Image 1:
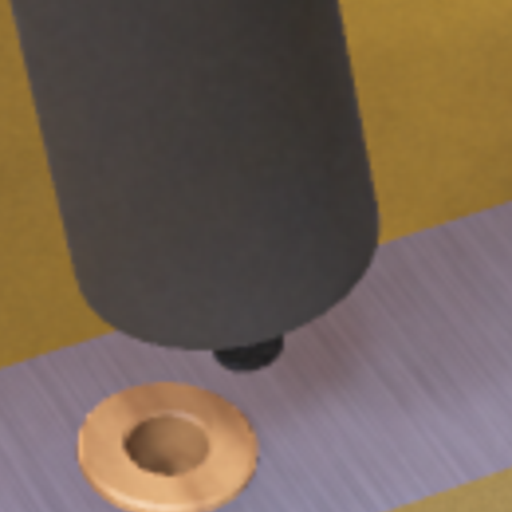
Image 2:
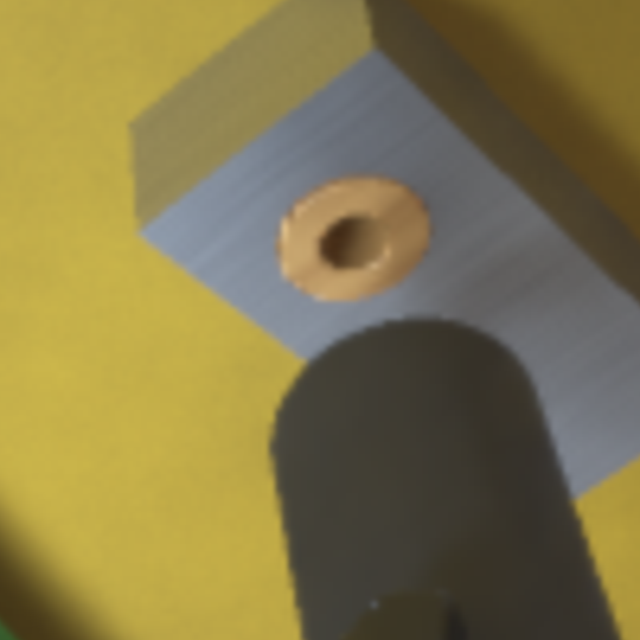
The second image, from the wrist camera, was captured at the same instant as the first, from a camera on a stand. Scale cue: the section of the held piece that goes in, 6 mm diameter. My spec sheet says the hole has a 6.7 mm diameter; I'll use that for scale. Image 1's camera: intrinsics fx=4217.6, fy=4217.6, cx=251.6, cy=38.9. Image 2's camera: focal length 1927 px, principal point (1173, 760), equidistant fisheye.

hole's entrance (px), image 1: (167, 442)
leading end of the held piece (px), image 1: (249, 348)
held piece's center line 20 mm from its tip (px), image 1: (209, 160)
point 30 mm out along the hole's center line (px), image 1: (180, 165)
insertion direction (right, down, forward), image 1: [-0.04, 0.77, 0.64]
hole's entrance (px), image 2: (355, 244)
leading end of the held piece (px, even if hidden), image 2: (389, 364)
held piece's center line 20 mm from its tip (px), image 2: (420, 495)
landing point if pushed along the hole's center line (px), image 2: (372, 289)
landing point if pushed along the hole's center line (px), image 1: (243, 439)
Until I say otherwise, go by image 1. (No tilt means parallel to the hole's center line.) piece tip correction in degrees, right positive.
-11
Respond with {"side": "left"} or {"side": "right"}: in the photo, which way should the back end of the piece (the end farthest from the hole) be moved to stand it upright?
{"side": "right"}
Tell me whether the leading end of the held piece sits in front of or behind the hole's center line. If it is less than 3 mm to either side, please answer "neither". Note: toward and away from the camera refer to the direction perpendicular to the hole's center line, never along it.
neither
